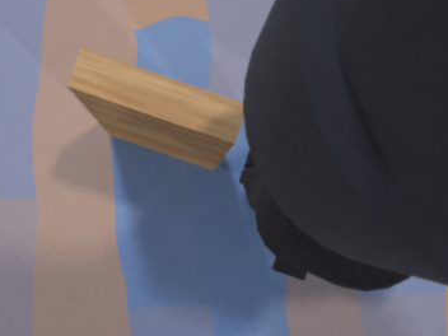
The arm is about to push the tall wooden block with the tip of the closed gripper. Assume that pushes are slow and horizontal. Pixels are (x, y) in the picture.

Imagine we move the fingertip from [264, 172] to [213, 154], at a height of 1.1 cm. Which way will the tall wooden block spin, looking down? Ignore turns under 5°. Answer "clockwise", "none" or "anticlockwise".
none
